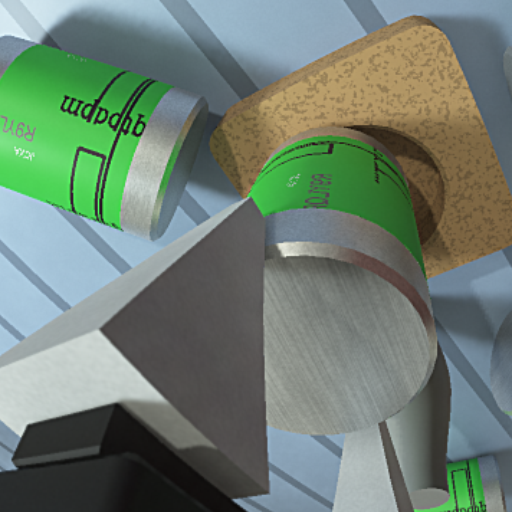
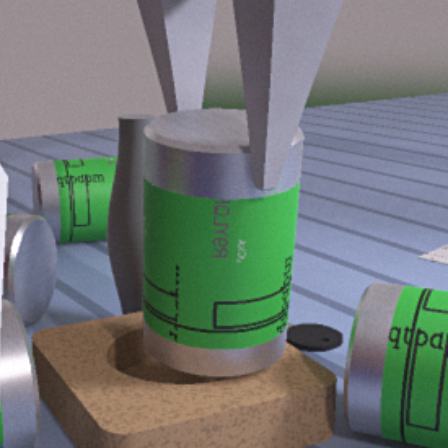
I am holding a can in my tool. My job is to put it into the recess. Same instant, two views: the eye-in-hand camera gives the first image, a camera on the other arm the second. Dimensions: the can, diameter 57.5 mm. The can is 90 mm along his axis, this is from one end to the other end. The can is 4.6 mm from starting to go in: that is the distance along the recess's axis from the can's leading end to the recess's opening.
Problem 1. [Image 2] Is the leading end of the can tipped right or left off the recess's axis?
Left
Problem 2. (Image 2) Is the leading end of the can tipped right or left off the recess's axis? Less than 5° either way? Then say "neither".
neither
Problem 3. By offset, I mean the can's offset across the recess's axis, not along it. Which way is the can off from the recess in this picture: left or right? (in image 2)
right
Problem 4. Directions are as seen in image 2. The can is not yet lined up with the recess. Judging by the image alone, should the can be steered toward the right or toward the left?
Toward the left
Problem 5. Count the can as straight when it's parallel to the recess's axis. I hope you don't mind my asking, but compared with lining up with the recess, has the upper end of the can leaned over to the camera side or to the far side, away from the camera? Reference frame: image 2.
Camera side
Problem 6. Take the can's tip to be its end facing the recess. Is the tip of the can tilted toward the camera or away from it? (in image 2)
away
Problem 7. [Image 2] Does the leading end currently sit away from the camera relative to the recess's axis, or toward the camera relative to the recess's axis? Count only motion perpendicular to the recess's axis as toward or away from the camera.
Toward
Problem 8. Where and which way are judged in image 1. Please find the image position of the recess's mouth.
(365, 205)
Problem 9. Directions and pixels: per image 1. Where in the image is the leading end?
(332, 199)
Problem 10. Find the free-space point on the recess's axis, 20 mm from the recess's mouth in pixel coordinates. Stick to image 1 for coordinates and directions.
(367, 233)
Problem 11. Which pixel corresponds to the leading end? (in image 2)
(213, 342)
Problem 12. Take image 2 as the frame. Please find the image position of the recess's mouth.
(182, 347)
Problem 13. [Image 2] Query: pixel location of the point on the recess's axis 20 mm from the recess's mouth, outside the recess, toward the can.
(182, 302)
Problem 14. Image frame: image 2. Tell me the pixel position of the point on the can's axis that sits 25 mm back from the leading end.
(216, 287)
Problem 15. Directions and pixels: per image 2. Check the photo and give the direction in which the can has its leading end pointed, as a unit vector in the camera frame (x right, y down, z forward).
[-0.01, 0.92, 0.40]
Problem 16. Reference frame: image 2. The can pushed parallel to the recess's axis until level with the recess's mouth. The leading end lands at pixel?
(213, 353)
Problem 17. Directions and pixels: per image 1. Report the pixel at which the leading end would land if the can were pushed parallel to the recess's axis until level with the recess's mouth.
(333, 193)
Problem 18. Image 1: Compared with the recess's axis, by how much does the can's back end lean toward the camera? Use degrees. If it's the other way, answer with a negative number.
6
